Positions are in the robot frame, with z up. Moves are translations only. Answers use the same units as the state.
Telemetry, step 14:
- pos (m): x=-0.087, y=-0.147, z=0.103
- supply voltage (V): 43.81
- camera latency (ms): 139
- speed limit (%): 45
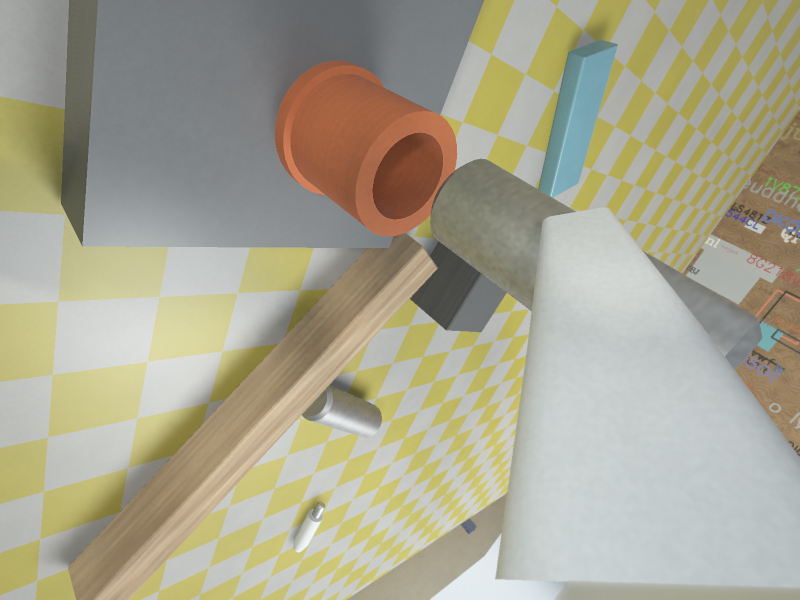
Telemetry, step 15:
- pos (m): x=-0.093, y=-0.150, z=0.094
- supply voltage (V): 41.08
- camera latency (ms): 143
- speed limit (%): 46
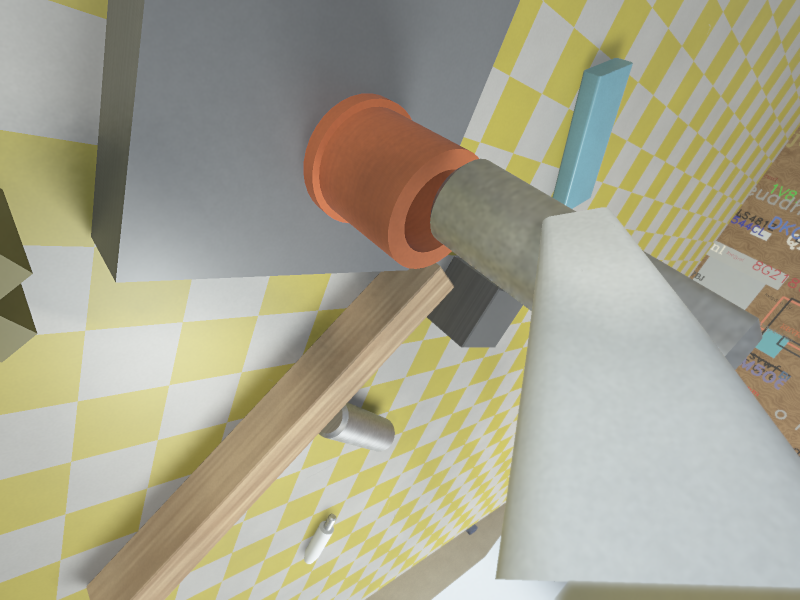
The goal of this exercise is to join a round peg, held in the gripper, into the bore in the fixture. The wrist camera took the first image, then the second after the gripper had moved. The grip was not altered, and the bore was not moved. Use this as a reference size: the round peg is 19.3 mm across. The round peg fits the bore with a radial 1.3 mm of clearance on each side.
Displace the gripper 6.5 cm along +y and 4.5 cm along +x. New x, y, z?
x=-0.048, y=-0.085, z=0.094
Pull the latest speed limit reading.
46%
